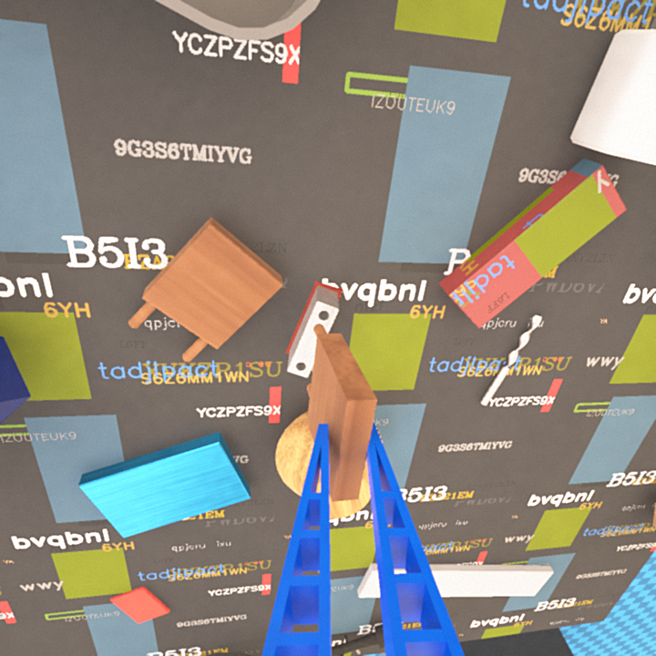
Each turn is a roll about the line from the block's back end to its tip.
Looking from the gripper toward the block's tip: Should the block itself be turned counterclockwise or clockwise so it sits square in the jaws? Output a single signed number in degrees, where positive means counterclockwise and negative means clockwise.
+8

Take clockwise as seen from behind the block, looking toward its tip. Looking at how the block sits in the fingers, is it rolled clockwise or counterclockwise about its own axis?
clockwise

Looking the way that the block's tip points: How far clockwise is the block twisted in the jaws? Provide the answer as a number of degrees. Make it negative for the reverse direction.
+8
